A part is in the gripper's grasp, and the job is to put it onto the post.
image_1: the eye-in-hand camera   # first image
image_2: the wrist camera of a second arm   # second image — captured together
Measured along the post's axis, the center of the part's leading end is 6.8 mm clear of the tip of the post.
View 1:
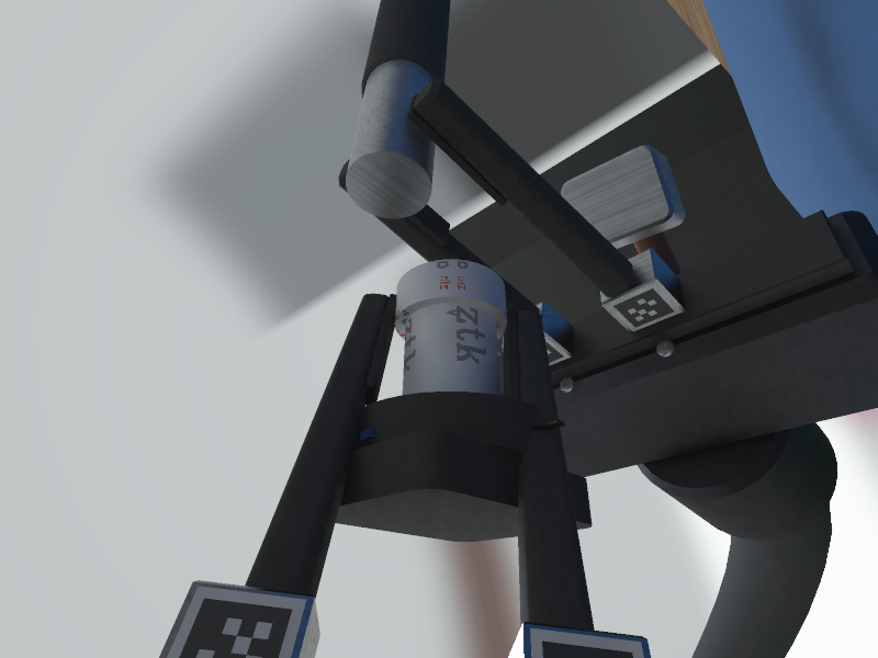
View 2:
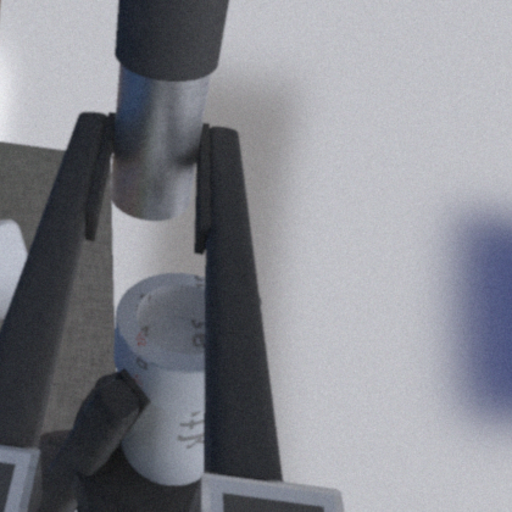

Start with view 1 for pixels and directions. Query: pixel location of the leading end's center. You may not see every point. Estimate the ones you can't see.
(450, 290)
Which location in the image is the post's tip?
(388, 187)
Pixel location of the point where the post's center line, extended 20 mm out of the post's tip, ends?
(378, 254)
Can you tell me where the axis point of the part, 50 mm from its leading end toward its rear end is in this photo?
(451, 489)
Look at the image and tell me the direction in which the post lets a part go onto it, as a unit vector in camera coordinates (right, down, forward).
[0.05, -0.82, 0.57]
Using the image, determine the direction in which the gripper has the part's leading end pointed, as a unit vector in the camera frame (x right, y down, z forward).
[0.01, -0.87, 0.49]
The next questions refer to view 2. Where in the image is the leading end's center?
(184, 317)
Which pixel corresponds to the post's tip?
(149, 194)
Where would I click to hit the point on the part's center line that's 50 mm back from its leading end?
(165, 473)
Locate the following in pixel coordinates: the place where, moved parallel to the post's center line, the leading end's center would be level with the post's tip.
(188, 293)
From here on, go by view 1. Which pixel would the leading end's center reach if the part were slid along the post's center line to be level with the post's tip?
(451, 270)
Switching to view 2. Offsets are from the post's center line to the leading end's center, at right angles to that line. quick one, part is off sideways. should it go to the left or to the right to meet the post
to the left
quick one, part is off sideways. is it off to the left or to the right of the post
to the right
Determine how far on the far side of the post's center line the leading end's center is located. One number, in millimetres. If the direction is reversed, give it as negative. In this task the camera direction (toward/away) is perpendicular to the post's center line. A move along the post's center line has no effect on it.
-29
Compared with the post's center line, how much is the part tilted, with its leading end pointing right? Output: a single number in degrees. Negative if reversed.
-2.4
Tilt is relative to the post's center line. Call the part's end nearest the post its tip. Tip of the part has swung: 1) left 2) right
1
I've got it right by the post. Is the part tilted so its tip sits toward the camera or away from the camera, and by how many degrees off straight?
Tip away from the camera, 4.9°
